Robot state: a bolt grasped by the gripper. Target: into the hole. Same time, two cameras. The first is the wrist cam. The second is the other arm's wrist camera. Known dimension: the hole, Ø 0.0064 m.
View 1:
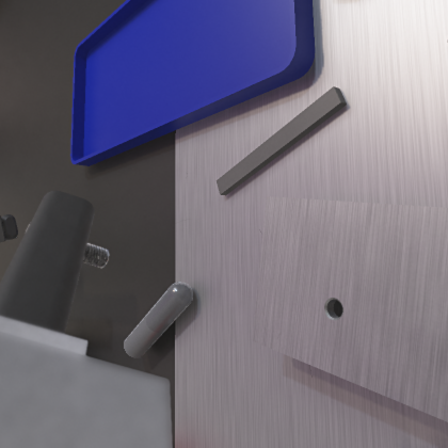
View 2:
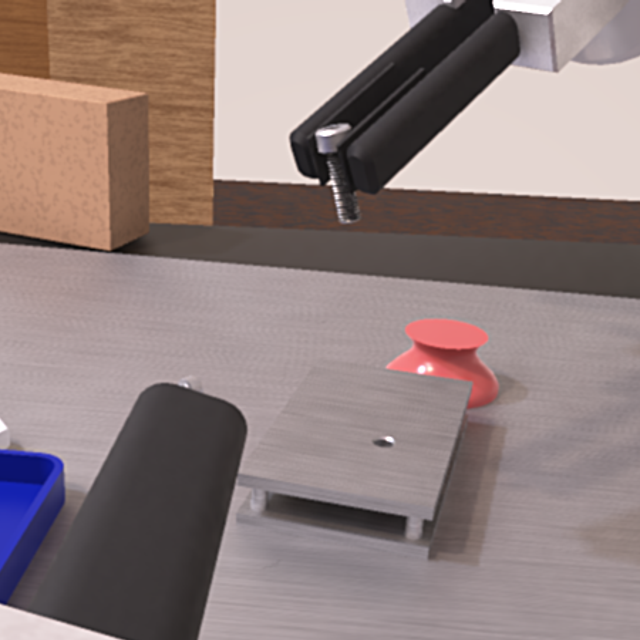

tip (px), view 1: x=104, y=258
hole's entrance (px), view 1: x=333, y=308
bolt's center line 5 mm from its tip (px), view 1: x=89, y=254
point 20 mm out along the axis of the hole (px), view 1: x=293, y=310
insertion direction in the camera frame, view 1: [0.84, 0.10, 0.54]
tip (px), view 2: x=350, y=219
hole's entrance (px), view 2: x=383, y=442
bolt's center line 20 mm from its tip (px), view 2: x=335, y=144
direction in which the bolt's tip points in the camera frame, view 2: [0.18, 0.89, 0.42]
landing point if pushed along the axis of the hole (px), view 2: x=331, y=471
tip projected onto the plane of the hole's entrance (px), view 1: x=280, y=264

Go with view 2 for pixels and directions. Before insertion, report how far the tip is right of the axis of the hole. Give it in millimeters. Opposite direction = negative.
-15.3

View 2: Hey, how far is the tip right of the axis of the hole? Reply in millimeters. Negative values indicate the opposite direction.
-15.3

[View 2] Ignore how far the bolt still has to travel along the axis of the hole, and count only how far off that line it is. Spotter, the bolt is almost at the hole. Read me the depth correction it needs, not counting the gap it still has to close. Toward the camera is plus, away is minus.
-22.9 mm

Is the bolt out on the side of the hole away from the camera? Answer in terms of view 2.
No
